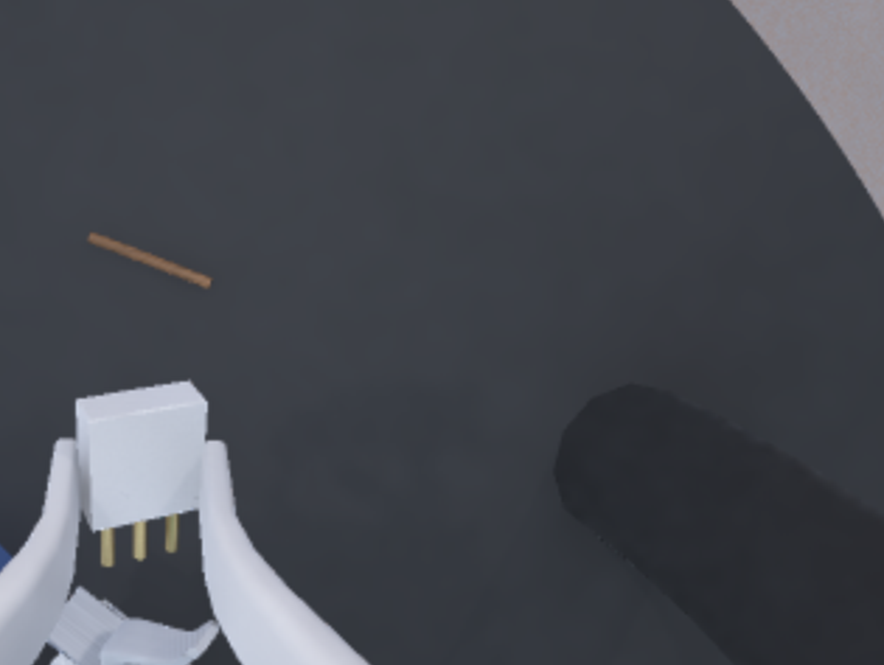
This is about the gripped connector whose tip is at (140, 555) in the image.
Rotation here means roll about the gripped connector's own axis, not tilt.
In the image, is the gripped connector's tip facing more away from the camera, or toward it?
away

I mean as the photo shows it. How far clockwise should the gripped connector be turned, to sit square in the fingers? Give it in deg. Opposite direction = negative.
+20
